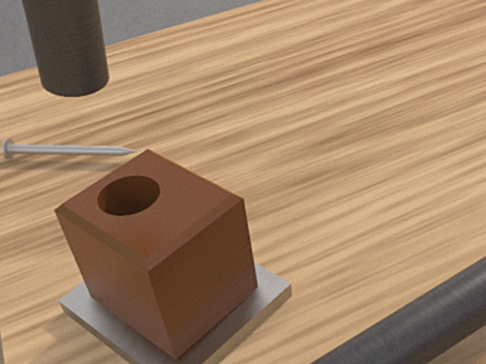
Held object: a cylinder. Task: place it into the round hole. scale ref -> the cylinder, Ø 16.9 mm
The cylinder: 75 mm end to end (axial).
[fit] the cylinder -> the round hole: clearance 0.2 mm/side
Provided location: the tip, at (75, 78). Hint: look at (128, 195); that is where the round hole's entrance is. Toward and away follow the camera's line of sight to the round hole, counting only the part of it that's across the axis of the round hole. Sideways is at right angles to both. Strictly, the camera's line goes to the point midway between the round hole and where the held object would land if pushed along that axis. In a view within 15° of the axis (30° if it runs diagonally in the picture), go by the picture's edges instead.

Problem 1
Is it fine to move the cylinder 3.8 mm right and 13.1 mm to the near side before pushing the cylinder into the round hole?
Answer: Not yet. Swing the cylinder's top 7 degrees left and 5 degrees to the far side, pivoting on its tip. Then make that move, and guide it straight in.

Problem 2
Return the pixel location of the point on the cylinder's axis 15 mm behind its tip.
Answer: (65, 24)

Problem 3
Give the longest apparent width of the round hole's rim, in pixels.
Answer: 64 px

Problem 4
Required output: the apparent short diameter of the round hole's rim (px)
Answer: 38 px

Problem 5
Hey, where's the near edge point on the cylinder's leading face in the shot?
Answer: (80, 96)

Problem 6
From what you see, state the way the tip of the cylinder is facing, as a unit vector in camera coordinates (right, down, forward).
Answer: [-0.08, 0.68, 0.72]

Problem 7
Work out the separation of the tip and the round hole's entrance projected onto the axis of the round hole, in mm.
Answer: 30.4 mm

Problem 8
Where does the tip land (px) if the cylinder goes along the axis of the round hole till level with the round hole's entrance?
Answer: (107, 172)

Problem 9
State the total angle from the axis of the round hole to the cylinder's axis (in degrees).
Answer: 9 degrees
